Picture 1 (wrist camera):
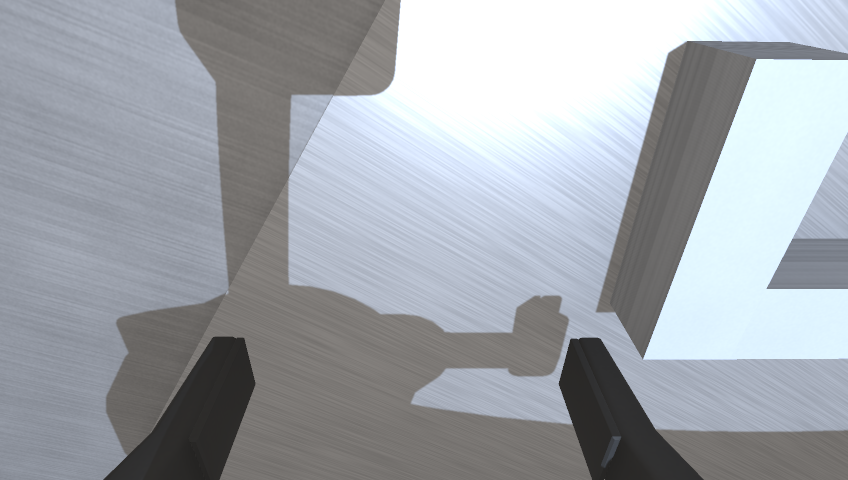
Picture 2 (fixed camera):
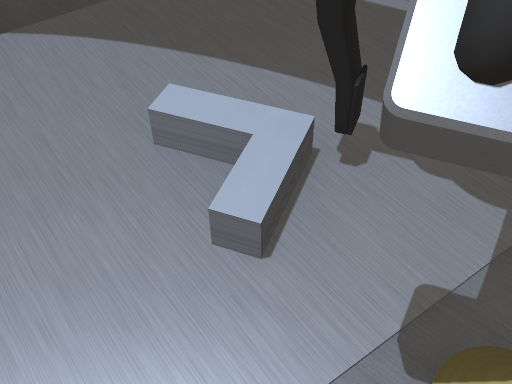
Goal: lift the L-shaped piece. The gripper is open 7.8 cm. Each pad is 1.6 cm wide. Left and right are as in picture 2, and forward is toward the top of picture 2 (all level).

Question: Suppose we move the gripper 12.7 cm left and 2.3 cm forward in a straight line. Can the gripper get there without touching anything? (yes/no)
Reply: no
